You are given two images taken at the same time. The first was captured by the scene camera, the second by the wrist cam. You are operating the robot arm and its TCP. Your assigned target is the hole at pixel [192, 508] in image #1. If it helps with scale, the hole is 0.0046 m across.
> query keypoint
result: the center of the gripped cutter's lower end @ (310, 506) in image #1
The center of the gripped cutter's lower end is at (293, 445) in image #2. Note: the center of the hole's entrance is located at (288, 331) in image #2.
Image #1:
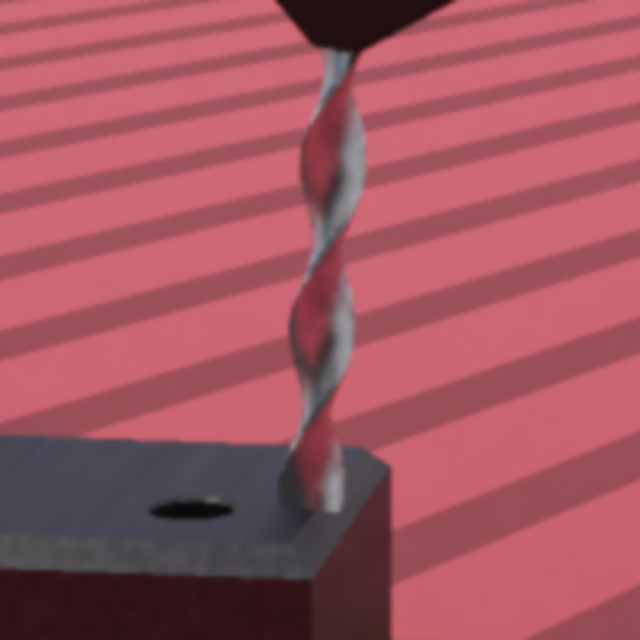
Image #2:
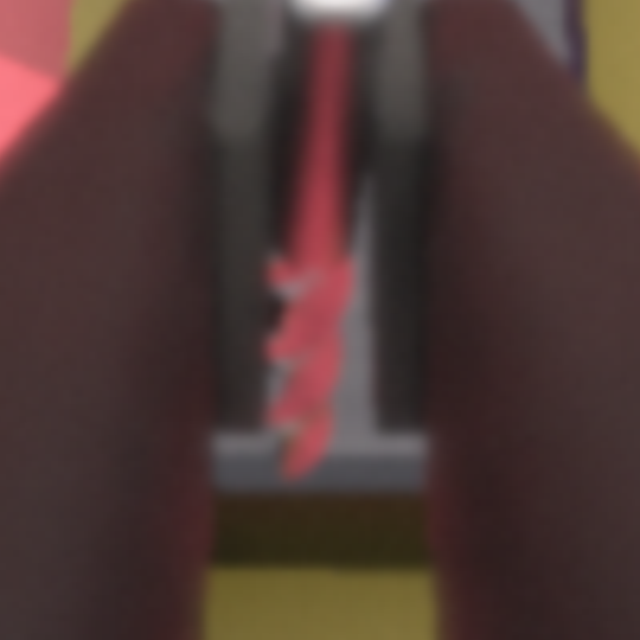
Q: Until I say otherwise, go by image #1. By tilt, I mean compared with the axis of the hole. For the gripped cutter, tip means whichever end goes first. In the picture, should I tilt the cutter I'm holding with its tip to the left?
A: No
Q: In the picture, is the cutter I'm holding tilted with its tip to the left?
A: Yes
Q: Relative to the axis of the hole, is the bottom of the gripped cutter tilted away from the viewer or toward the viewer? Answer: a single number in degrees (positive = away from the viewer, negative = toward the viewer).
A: -1
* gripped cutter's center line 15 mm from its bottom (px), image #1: (327, 240)
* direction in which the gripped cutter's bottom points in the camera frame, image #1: [-0.10, 0.98, 0.19]
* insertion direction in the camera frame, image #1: [-0.03, 0.98, 0.21]
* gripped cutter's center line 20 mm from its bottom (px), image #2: (306, 303)
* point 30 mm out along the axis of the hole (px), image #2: (289, 34)
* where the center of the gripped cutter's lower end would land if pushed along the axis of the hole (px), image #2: (293, 447)
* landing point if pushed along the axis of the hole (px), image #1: (310, 510)
